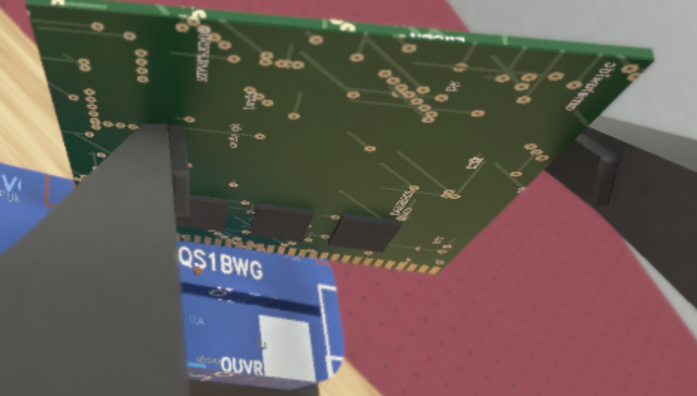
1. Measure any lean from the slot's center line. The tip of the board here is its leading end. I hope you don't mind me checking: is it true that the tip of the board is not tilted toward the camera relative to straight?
Yes
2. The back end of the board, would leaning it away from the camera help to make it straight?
Yes
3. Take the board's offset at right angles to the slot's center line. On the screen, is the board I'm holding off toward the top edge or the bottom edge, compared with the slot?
top
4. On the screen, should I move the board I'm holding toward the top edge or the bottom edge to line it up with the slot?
bottom
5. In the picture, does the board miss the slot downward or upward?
It misses upward in the picture.
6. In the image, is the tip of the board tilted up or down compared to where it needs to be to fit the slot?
down
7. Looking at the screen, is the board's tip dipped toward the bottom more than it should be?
Yes
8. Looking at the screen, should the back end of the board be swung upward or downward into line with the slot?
downward
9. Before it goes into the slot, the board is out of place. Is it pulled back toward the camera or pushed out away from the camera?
Pushed out
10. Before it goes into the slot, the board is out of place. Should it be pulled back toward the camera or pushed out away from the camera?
Pulled back
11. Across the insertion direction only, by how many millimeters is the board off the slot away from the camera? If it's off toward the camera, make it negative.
+3.4 mm
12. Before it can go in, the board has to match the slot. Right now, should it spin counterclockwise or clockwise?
counterclockwise
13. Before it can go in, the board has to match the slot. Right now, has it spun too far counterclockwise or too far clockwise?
clockwise
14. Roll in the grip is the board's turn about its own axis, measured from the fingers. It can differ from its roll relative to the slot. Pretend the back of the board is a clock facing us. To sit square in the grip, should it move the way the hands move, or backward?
It should move backward, 10°.
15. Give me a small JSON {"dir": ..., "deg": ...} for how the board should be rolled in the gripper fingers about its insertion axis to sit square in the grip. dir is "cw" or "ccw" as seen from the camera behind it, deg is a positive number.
{"dir": "ccw", "deg": 10}
